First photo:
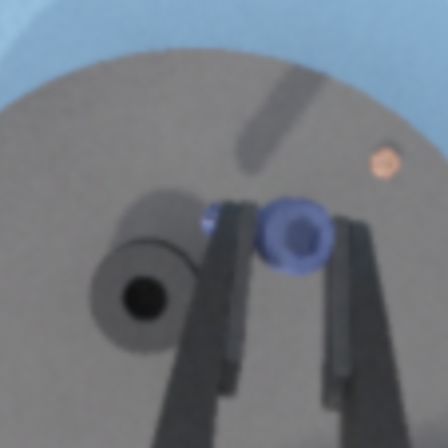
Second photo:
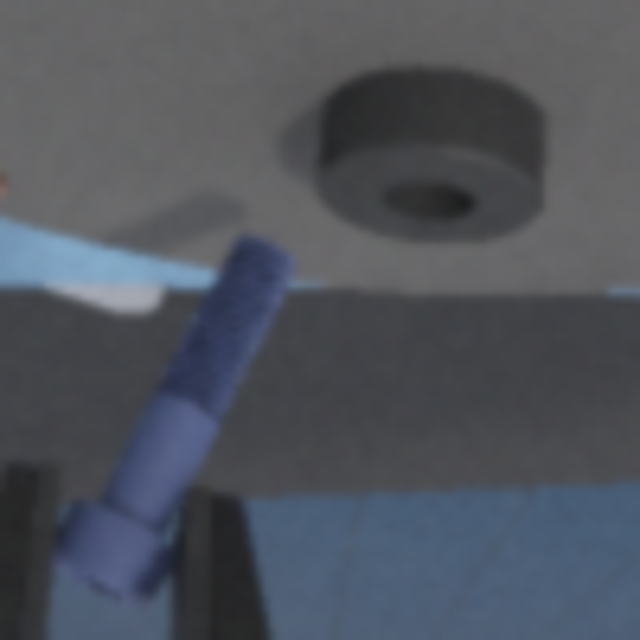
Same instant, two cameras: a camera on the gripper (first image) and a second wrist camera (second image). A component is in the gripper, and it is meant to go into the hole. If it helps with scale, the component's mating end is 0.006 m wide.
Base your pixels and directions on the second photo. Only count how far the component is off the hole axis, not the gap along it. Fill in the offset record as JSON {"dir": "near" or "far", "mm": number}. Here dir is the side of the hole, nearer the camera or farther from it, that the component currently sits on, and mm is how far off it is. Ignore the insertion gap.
{"dir": "far", "mm": 11.1}
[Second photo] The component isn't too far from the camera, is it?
Yes, it is.
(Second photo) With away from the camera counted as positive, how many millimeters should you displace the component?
-11.1 mm
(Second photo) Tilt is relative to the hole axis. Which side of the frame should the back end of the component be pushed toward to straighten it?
Right
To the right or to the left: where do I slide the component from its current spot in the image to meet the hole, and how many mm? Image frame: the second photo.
To the right, 12.3 mm
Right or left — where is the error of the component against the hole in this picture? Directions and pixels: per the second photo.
Left
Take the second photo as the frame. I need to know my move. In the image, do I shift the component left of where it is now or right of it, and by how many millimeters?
Right of it, 12.3 mm
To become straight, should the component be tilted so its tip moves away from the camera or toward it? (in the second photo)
It should be tilted so its tip moves toward the camera.
